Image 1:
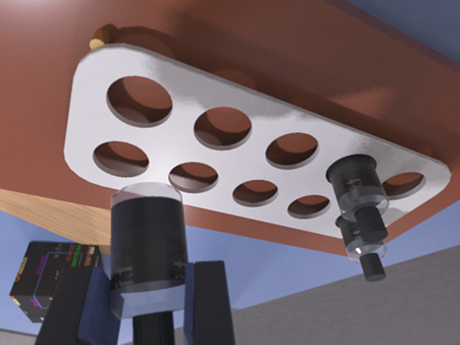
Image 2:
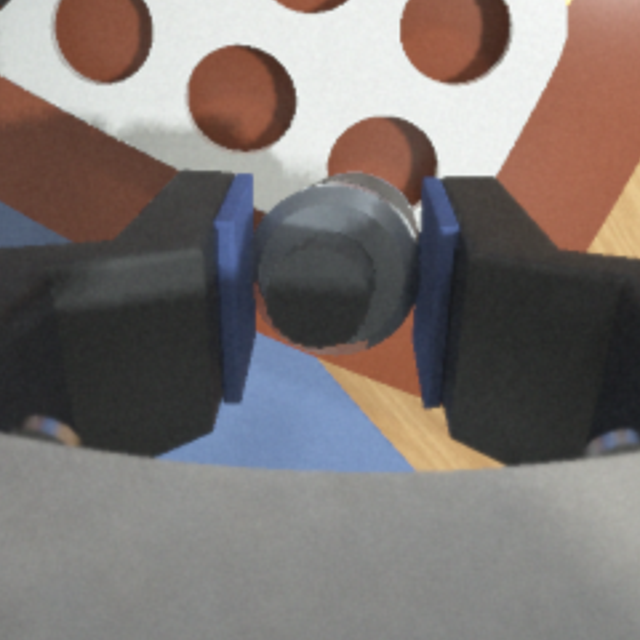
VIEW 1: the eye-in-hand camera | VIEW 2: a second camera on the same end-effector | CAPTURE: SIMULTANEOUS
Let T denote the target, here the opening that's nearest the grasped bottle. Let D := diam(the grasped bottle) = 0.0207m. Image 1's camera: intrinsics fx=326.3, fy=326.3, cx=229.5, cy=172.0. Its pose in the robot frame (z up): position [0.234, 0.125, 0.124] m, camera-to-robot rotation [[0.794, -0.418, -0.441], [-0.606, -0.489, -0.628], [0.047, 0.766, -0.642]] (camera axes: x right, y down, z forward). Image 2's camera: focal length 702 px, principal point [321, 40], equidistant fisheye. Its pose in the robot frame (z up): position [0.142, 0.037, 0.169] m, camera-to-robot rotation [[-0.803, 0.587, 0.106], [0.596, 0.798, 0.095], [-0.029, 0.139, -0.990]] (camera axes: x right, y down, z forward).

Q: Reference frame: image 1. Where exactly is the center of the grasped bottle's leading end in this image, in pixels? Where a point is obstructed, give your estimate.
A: [147, 193]

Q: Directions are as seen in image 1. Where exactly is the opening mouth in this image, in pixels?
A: [140, 103]

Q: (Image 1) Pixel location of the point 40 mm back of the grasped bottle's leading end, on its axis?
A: [154, 340]

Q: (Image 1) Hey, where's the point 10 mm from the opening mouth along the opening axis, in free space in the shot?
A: [136, 121]

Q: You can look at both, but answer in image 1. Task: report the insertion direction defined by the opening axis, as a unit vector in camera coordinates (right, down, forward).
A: [-0.05, -0.77, 0.64]

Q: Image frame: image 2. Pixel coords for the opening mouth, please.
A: [382, 169]

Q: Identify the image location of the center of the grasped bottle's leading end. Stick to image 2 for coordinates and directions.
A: [354, 234]

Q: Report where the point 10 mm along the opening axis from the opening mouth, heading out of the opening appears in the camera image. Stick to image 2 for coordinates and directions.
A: [385, 185]

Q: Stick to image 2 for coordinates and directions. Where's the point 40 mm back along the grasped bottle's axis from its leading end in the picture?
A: [323, 286]

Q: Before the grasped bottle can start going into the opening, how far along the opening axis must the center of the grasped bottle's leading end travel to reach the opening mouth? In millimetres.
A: 40 mm

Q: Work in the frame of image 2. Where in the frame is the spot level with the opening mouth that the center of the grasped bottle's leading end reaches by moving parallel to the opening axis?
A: [351, 159]

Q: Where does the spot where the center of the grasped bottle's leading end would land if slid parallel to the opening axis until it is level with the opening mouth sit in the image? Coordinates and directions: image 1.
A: [159, 107]

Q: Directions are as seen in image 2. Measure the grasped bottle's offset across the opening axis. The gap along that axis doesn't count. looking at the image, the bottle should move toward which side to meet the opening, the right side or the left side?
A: the right side

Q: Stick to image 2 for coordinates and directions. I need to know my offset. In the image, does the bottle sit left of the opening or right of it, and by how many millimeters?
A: Left of it, 7 mm

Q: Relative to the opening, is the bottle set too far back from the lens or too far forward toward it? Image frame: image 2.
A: Too far forward toward the lens, 3 mm.

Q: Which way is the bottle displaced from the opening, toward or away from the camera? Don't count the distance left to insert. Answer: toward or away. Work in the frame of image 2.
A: toward

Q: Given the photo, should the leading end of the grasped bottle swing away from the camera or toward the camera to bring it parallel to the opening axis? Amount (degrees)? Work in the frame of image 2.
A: toward, 16°

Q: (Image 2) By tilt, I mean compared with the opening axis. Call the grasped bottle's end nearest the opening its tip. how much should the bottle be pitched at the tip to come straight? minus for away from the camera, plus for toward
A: +16°
